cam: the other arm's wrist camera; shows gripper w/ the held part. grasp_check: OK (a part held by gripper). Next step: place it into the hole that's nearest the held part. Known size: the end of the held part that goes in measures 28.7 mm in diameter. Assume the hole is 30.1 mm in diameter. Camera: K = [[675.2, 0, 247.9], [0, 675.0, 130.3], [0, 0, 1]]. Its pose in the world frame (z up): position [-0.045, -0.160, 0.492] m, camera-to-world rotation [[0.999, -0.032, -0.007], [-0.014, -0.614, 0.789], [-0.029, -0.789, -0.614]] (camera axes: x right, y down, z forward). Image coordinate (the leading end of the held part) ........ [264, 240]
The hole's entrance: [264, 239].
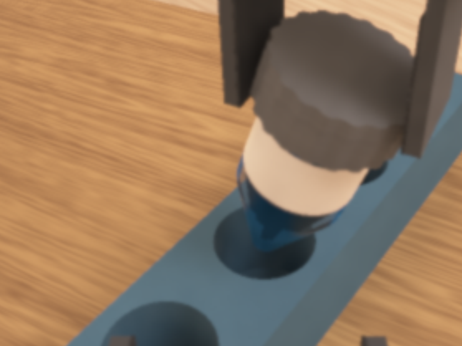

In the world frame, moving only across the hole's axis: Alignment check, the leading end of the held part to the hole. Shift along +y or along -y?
+y
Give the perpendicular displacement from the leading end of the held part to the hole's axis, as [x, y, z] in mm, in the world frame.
[0.1, 6.0, 0.0]
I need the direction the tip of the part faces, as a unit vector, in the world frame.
[-0.27, 0.16, -0.95]
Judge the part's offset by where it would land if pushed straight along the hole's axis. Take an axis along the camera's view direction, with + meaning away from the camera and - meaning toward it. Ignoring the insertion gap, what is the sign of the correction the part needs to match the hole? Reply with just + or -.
+
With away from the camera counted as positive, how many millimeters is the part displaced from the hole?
-6.0 mm
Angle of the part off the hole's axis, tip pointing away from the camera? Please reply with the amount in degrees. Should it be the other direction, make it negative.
9
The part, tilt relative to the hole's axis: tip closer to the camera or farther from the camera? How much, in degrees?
farther, 9 degrees
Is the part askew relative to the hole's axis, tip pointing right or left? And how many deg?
left, 16 degrees
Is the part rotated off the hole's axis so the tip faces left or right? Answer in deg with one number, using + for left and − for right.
16
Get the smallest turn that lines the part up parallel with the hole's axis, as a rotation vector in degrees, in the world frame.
[-9, -16, 0]
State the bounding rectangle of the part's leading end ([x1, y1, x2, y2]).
[252, 229, 276, 251]
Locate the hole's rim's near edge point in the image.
[265, 279]
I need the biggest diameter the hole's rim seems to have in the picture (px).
103 px
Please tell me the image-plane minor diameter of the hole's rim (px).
76 px
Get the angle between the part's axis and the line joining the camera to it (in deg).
37 degrees
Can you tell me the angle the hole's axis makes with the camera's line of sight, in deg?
43 degrees
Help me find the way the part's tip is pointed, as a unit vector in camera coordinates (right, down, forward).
[-0.25, 0.66, 0.71]
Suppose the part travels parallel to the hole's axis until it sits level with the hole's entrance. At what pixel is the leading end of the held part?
[264, 254]
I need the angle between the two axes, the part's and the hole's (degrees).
18 degrees
